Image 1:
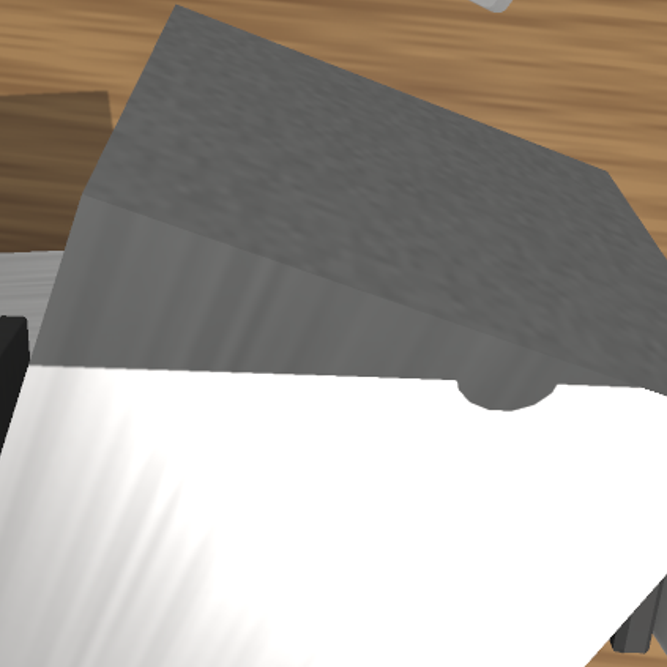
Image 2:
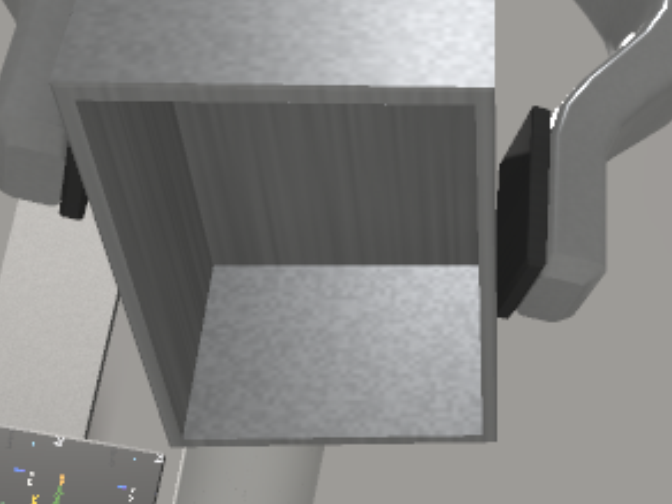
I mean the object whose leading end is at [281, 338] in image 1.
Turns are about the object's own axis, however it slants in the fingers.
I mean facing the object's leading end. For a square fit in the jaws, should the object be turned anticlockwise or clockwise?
Clockwise

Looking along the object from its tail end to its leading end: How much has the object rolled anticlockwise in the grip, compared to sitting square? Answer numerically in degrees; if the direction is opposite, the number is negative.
-20

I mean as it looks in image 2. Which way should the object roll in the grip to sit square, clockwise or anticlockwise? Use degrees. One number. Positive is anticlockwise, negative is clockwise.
-20
